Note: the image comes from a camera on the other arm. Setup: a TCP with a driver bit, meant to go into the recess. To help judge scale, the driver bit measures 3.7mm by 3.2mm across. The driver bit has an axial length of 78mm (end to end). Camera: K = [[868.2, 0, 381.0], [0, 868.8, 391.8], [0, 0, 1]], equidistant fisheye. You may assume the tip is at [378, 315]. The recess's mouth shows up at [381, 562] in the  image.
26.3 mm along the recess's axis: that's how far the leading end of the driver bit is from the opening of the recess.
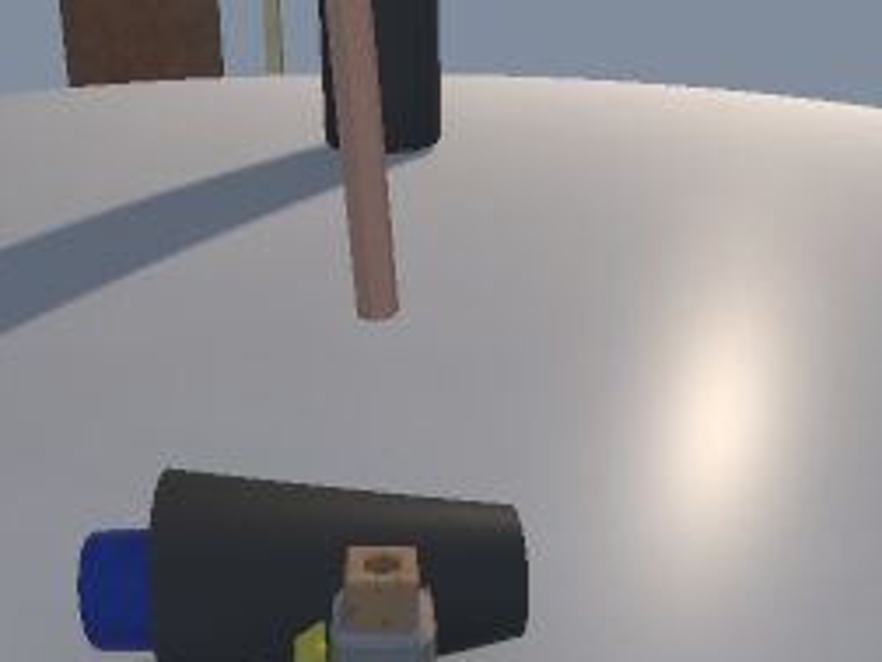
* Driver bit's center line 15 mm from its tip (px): [361, 140]
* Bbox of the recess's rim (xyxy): [363, 553, 399, 572]
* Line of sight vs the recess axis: 60 degrees
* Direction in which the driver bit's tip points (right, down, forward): [0.09, 0.92, 0.37]
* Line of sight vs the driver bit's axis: 73 degrees
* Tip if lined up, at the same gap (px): [381, 305]
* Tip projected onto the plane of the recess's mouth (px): [378, 583]
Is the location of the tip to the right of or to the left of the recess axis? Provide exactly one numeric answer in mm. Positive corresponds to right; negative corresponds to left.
0
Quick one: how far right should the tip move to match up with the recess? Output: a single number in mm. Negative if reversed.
0
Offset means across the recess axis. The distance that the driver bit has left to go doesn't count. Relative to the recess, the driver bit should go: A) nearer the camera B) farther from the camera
B
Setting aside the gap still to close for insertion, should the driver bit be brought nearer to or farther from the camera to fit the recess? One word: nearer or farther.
farther
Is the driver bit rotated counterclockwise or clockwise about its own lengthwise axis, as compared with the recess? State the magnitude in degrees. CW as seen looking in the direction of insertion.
Unclear from this view: somewhere between 27 degrees clockwise and 11 degrees counterclockwise. A closer look or another angle would help.
